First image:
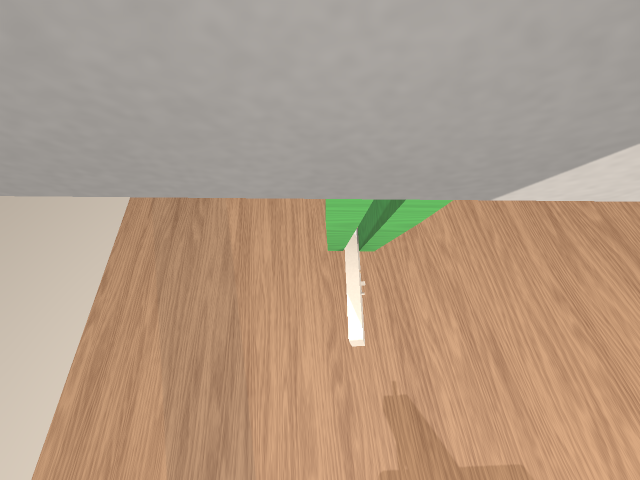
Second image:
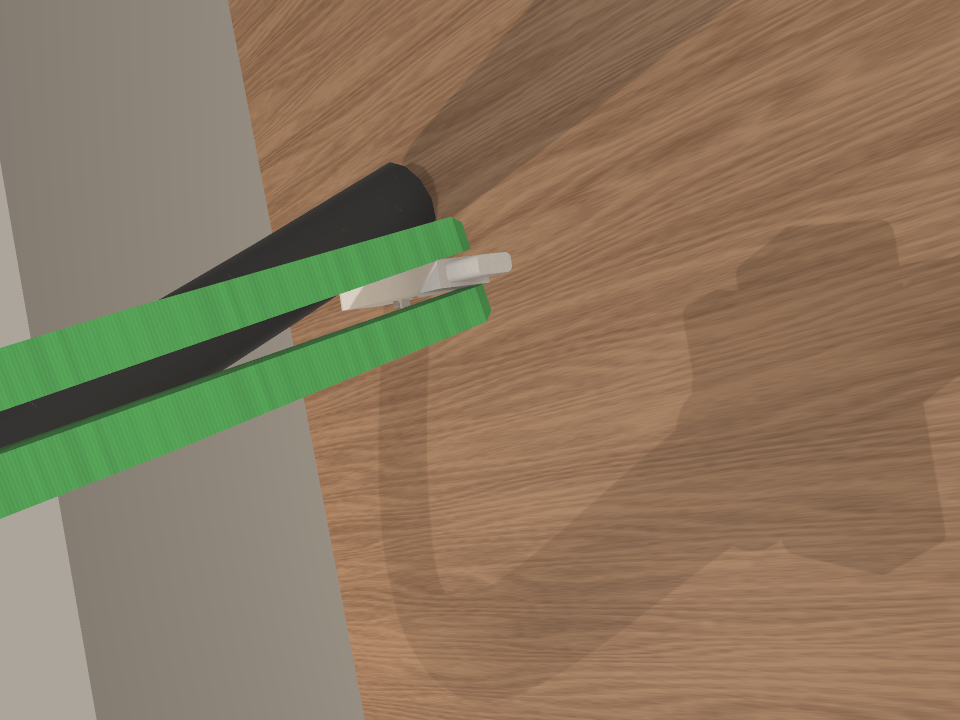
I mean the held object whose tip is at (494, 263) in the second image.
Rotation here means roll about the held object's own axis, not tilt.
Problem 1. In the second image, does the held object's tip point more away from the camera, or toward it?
toward
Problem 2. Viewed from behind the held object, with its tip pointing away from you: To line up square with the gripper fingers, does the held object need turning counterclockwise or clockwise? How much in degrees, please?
12° clockwise
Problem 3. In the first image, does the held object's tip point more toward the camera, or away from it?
away
